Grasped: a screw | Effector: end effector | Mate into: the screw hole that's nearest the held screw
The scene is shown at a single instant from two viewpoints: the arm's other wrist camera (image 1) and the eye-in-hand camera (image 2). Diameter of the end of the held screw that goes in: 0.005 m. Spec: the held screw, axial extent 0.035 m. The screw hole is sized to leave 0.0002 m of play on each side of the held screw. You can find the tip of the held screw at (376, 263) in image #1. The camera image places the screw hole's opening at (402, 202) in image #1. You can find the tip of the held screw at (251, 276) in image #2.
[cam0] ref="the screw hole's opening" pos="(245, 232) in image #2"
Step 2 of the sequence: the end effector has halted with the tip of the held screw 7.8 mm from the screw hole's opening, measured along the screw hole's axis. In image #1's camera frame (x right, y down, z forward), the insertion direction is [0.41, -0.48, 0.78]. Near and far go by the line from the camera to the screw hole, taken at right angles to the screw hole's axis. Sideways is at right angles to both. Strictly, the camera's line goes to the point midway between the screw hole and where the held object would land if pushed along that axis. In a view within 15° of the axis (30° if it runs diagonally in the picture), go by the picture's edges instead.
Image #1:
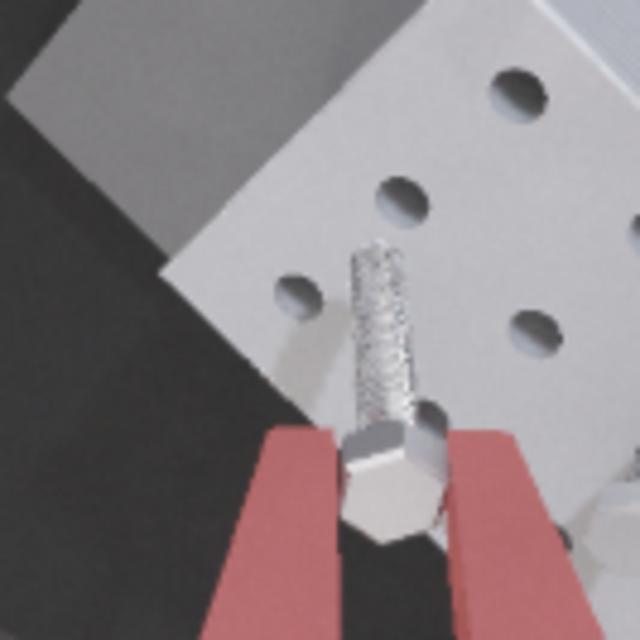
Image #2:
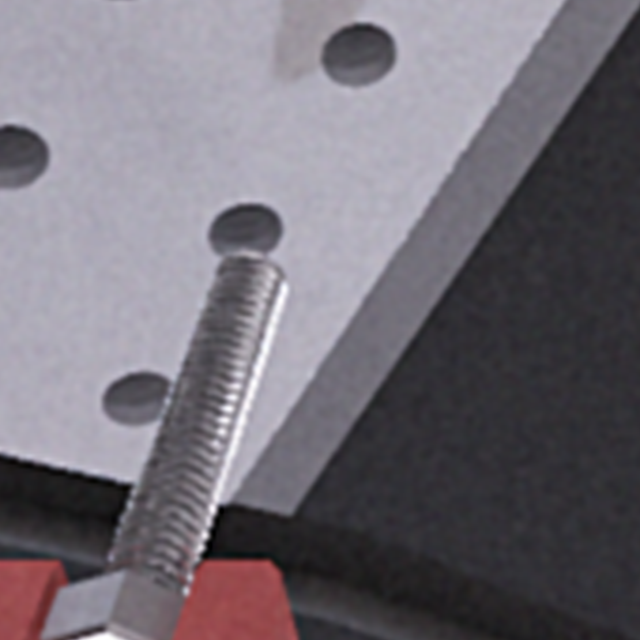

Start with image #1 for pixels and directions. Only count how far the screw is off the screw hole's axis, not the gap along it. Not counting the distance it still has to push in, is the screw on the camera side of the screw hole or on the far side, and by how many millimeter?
On the far side, 2 mm.
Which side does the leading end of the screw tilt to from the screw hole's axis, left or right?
left
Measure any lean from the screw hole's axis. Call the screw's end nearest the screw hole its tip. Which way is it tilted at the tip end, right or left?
left
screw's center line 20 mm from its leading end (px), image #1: (385, 387)
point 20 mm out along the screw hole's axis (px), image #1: (319, 304)
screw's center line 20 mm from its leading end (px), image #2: (177, 489)
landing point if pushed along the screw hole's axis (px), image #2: (232, 209)
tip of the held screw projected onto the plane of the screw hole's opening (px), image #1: (406, 225)
